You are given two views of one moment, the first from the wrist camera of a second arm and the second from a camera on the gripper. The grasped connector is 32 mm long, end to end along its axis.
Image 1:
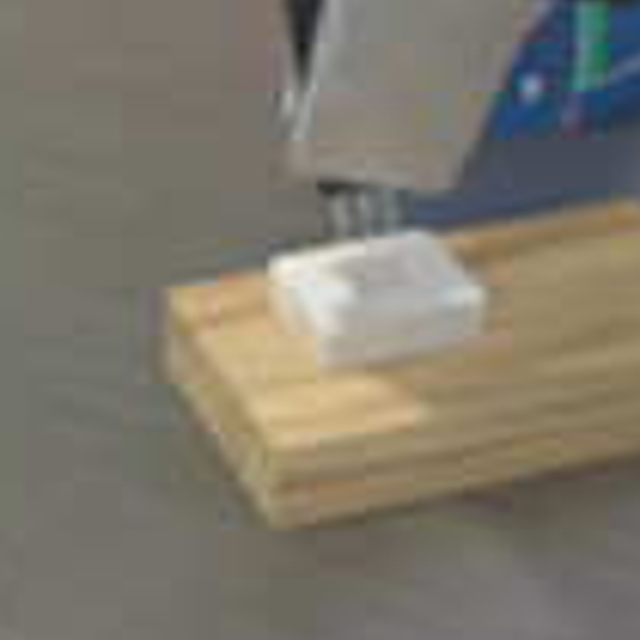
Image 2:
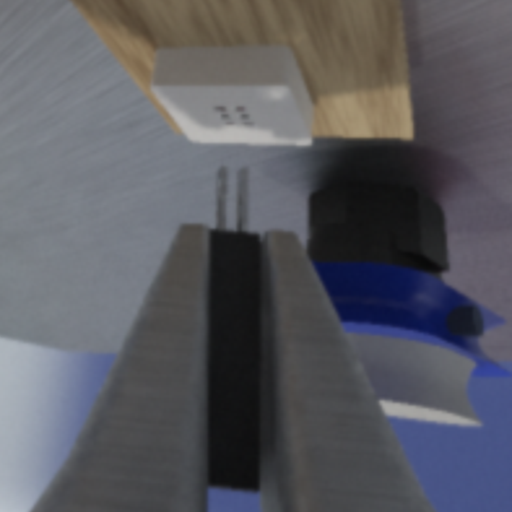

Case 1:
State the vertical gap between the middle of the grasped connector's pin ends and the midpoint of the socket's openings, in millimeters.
6 mm
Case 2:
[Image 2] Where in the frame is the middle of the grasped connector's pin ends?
(232, 169)
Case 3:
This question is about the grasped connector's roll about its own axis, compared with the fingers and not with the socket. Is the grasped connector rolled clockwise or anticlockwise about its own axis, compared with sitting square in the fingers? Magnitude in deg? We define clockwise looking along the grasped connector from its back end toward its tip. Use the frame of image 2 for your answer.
0 degrees
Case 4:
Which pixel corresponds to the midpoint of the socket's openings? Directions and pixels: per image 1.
(377, 280)
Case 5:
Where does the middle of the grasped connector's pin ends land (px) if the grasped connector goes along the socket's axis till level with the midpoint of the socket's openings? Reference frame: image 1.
(366, 281)
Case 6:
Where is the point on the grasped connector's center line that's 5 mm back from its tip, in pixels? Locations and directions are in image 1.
(361, 194)
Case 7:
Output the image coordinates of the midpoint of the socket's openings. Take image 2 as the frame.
(234, 116)
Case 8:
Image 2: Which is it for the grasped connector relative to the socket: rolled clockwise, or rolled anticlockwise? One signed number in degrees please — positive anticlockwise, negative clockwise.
-19
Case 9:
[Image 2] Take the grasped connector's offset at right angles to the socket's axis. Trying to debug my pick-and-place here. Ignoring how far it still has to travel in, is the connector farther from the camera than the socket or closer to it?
Farther
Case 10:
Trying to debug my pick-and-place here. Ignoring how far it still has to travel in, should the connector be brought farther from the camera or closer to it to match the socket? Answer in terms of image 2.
Closer
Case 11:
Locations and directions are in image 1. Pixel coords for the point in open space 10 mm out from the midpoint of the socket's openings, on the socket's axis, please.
(380, 201)
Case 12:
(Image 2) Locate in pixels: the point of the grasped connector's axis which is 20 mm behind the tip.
(228, 350)
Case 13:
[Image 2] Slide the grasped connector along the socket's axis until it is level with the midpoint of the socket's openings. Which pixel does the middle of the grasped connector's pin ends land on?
(235, 120)
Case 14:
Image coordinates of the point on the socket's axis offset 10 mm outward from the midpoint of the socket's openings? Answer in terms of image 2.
(229, 196)
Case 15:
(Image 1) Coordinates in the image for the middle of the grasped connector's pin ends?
(368, 232)
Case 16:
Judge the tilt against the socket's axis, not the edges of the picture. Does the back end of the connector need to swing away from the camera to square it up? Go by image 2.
No
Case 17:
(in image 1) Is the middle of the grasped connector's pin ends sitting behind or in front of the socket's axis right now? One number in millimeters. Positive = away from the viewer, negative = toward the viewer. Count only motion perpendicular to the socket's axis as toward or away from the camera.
0
